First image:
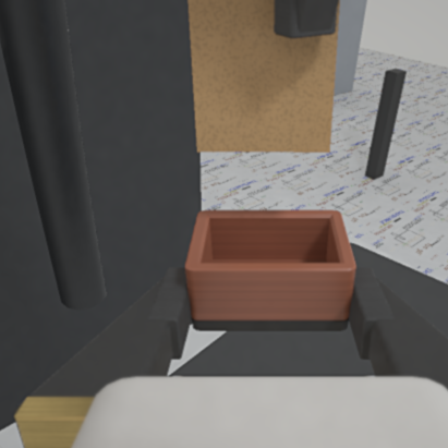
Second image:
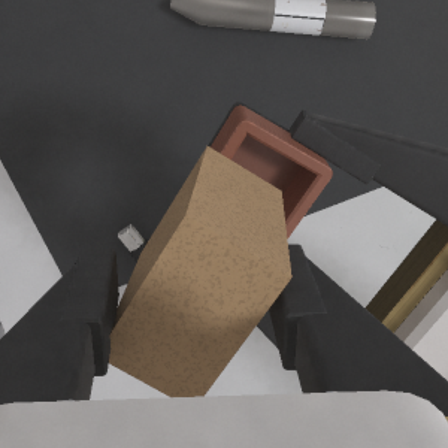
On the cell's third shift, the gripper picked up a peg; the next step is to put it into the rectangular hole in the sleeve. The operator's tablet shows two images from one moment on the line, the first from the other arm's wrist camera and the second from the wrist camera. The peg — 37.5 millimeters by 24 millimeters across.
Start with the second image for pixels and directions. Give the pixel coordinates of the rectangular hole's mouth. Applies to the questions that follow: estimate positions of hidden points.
(248, 207)

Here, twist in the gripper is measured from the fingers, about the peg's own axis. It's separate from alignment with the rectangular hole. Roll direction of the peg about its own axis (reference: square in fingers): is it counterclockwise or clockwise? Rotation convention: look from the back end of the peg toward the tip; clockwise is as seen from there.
clockwise

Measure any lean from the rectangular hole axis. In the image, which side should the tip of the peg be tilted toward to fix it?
Left

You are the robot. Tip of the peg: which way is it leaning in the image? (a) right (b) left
a

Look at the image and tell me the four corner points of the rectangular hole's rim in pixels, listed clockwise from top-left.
(247, 135), (318, 176), (250, 273), (182, 238)

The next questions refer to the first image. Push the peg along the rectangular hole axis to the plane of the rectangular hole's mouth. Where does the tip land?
(264, 212)

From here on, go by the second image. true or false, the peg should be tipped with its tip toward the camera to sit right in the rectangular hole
true

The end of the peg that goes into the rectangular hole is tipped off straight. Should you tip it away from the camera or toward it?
toward

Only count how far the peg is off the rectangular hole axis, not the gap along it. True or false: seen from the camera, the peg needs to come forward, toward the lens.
False

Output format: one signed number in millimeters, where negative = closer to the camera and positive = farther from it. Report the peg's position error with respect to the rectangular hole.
-9

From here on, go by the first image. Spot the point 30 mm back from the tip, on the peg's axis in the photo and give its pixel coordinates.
(264, 33)

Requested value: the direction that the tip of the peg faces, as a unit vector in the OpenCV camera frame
[0.00, 0.89, 0.45]

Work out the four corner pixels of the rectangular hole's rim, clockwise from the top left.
(209, 215), (330, 215), (340, 261), (200, 261)

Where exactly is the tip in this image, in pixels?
(263, 142)

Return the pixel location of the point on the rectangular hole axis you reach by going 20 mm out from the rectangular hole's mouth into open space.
(270, 176)

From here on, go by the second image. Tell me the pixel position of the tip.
(209, 222)

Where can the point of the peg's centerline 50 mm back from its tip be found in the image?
(192, 304)

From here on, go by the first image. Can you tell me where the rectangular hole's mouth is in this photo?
(270, 236)

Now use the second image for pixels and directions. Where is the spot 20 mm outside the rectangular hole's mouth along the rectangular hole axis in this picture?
(255, 234)

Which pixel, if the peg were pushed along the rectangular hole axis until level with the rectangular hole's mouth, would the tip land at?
(205, 191)

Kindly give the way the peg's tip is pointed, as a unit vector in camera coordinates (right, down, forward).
[0.08, -0.37, 0.93]

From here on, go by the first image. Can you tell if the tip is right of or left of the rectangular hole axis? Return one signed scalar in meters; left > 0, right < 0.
0.002

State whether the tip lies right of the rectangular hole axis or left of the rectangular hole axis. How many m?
left, 0.002 m
